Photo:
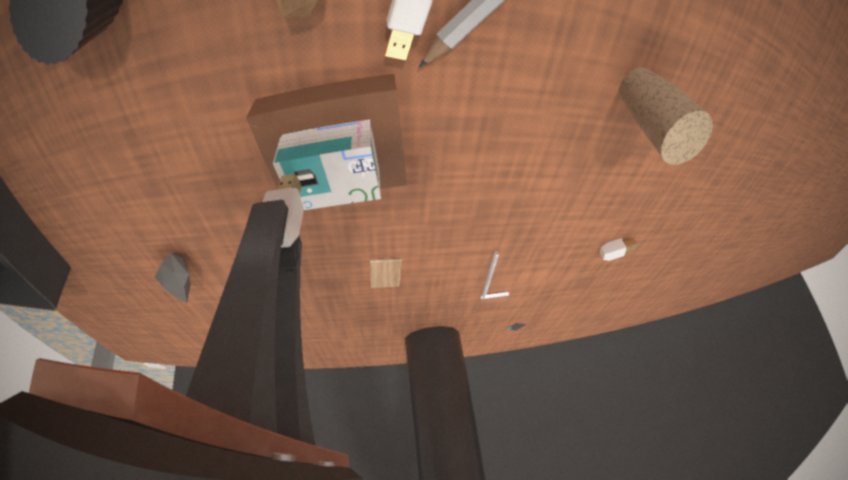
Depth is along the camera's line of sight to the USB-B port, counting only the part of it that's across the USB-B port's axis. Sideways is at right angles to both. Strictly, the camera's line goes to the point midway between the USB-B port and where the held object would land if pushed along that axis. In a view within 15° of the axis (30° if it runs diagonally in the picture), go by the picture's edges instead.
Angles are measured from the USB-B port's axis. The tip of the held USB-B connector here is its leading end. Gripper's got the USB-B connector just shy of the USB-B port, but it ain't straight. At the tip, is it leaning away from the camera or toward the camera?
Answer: Away
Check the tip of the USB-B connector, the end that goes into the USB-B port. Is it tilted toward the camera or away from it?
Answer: Away from it
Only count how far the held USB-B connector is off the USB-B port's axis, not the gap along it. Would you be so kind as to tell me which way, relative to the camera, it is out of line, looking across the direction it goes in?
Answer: Away from the camera
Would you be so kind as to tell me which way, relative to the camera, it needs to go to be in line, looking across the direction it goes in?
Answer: Toward the camera
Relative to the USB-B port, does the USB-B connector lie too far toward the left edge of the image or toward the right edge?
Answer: It lies too far toward the left edge.
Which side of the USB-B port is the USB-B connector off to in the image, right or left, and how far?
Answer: Left, 5.6 mm
